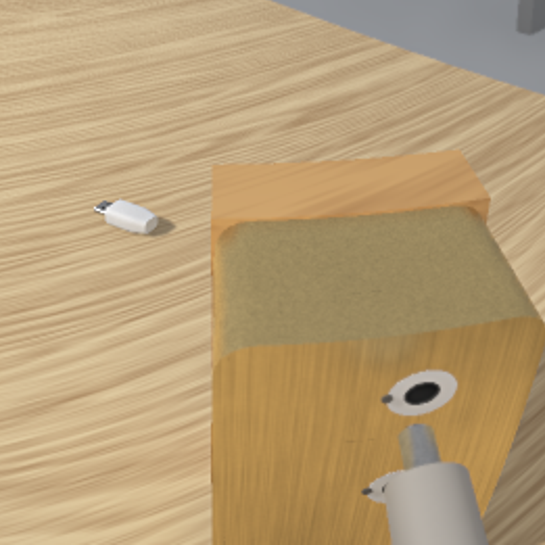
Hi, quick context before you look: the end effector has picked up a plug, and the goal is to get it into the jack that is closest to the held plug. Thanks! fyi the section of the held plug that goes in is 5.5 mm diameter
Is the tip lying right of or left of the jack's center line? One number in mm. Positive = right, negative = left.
-2.7
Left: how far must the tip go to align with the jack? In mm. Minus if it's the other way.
-2.7
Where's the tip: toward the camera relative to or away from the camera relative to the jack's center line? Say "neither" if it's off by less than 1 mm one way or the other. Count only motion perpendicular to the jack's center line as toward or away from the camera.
Toward
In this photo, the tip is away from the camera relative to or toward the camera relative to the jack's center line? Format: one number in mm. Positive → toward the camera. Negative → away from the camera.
+1.7
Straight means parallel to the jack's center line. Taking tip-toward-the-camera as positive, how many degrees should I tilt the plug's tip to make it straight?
-3 degrees
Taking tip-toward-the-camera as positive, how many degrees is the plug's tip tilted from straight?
3 degrees
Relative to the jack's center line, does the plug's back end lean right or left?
Left
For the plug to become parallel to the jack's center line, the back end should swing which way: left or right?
Right
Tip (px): [415, 430]
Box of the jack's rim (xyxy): [403, 381, 440, 405]
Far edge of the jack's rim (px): [424, 403]
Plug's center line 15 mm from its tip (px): [431, 504]
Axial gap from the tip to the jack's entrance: 8.9 mm
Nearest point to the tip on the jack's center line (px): [433, 430]
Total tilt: 4 degrees
